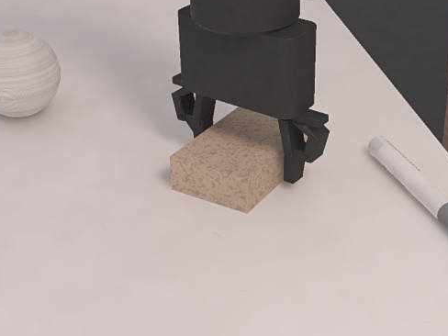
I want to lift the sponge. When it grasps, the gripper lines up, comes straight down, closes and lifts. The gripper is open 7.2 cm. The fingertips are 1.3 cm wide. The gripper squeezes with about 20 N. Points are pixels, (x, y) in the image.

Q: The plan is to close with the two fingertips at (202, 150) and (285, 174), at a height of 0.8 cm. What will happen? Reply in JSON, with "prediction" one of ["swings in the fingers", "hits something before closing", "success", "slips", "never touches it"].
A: {"prediction": "success"}
